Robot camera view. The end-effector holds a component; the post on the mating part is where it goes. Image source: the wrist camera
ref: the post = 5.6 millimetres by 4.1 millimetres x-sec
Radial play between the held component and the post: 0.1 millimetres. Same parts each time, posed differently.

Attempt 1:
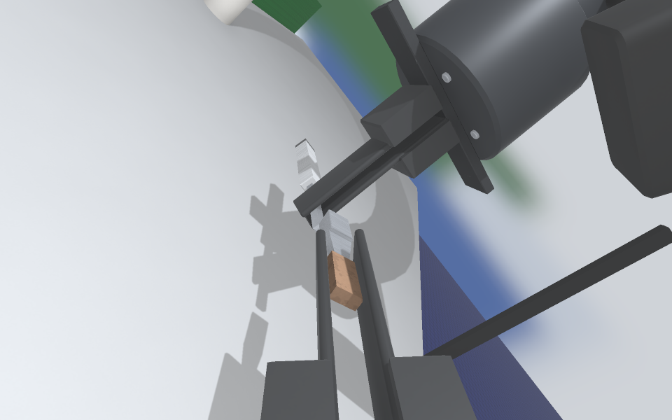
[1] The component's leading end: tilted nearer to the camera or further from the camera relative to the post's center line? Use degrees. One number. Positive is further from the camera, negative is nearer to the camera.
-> 4
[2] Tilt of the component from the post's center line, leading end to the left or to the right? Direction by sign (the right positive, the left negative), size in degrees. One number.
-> 2
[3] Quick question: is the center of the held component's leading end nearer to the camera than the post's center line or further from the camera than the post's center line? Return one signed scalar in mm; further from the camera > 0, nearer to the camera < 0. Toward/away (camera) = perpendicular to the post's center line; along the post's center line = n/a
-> -7.8

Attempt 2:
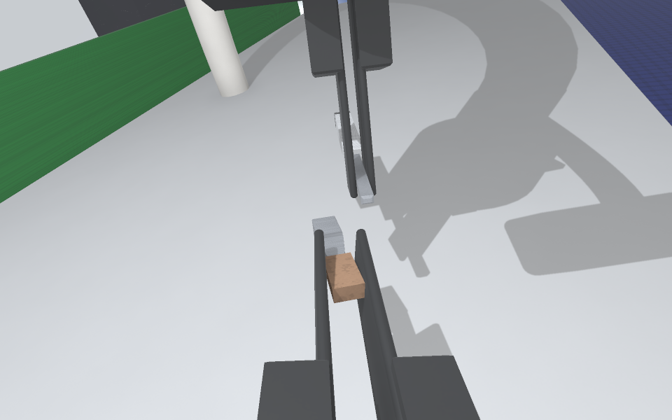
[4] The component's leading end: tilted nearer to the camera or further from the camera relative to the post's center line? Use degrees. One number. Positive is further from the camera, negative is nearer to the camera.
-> 9
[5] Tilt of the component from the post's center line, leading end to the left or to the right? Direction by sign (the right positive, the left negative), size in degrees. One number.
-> -7
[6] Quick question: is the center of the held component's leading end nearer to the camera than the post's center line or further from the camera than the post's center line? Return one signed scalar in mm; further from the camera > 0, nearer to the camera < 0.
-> 8.0

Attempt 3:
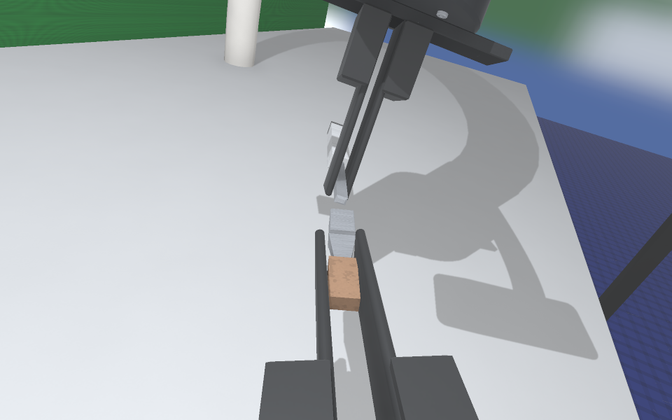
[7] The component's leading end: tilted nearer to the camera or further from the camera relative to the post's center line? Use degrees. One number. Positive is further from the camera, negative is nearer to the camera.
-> 0
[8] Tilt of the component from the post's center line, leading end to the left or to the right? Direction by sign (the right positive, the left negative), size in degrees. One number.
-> 1
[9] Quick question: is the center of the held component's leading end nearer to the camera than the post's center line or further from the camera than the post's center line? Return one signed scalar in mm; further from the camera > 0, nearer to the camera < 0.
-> 1.1

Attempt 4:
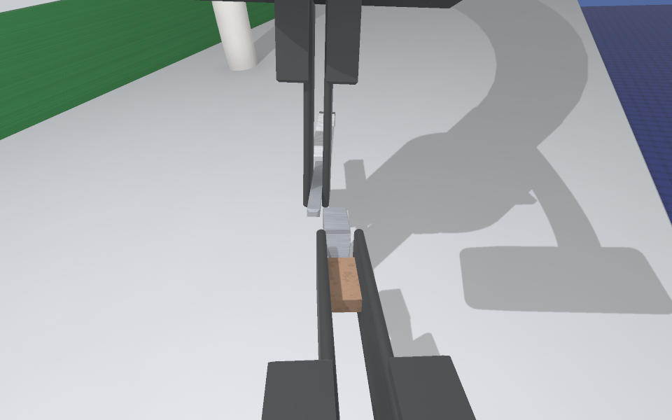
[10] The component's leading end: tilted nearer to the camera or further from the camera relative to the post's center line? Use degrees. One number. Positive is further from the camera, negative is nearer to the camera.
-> 3
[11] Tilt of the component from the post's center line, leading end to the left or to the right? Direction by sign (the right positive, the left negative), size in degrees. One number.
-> -5

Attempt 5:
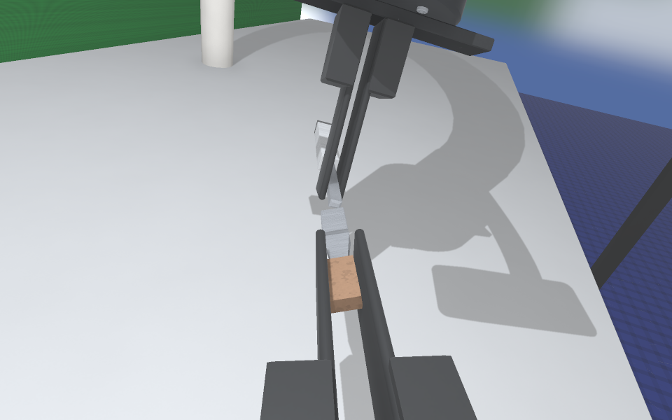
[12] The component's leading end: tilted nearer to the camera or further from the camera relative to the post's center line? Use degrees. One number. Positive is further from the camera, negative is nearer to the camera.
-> 0
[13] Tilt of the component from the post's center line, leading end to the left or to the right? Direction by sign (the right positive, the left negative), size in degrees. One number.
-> 0
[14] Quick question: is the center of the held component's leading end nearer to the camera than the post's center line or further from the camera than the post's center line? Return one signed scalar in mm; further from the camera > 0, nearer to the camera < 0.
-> -1.4

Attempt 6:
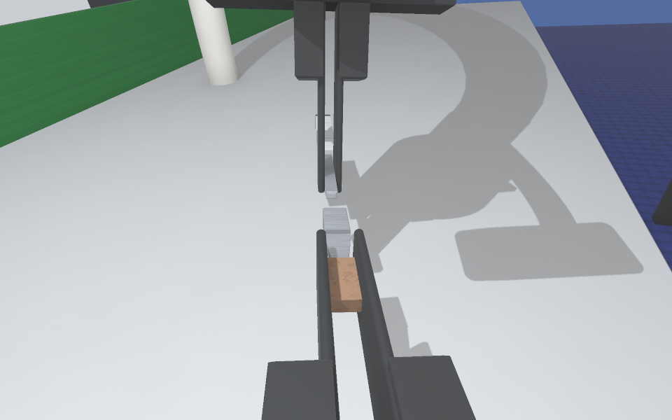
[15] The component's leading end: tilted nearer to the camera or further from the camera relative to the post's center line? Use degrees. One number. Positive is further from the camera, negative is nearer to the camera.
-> 0
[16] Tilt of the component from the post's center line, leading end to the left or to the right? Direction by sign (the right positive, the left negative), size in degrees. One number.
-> 0
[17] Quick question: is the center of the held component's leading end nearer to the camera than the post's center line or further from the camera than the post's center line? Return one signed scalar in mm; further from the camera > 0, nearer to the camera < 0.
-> 0.0

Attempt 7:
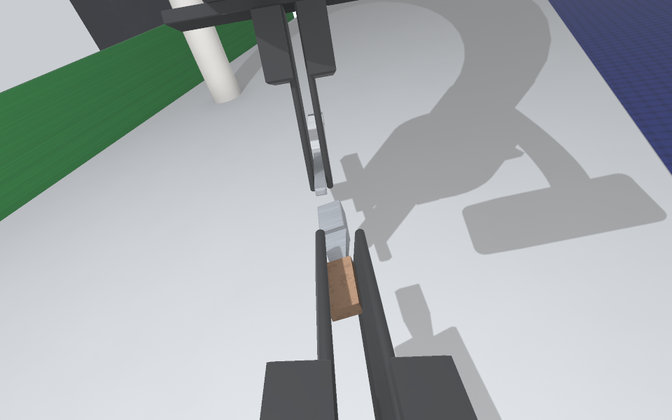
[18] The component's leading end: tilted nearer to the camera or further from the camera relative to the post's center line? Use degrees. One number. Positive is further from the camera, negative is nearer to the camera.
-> -6
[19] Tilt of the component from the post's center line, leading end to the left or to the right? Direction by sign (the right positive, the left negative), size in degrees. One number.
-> -1
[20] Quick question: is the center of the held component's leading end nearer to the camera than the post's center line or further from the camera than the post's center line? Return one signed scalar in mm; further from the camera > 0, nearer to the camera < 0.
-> -2.1
